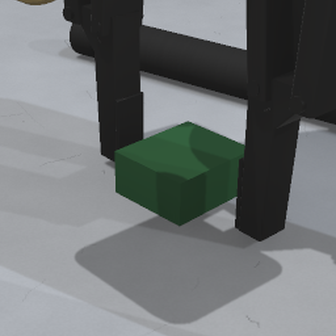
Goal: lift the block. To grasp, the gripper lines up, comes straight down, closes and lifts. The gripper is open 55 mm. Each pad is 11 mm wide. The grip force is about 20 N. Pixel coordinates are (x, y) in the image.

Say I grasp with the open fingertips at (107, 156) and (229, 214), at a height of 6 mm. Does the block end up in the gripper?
Yes
